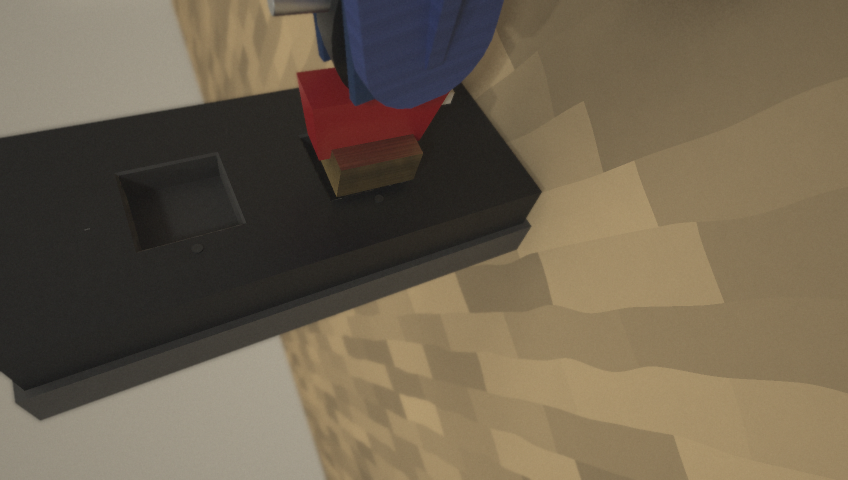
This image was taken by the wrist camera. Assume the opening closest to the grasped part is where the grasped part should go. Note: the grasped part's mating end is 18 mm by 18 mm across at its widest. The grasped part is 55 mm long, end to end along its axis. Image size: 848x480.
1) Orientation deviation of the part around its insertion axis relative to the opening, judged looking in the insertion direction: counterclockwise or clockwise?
clockwise

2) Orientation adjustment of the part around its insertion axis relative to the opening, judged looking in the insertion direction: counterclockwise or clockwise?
counterclockwise

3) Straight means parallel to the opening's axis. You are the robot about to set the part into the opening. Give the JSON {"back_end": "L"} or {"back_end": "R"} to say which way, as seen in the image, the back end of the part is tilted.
{"back_end": "R"}

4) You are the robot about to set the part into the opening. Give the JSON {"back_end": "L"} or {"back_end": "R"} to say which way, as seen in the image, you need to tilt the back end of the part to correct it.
{"back_end": "L"}

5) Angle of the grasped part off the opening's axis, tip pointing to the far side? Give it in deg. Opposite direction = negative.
4

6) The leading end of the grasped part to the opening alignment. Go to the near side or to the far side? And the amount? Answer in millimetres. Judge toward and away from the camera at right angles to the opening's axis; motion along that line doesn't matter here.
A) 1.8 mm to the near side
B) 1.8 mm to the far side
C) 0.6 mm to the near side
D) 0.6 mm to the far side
B

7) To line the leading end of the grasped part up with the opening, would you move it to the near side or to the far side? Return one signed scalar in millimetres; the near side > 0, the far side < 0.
-1.8

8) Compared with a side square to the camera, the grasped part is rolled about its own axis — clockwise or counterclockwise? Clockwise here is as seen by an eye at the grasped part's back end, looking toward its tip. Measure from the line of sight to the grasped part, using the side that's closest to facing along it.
counterclockwise

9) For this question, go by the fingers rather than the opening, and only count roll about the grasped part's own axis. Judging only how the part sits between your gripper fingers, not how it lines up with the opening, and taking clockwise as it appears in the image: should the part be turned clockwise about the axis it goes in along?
No

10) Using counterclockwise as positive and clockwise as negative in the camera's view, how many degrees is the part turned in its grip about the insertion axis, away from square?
-7°
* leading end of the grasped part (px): [360, 157]
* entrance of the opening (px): [355, 157]
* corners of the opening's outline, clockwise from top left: [300, 136], [376, 120], [410, 178], [331, 198]
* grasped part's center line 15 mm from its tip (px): [370, 111]
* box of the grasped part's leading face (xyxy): [310, 122, 410, 197]
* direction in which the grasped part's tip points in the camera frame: [-0.24, 0.49, 0.84]
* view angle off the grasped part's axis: 39°
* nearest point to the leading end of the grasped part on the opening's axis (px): [356, 151]
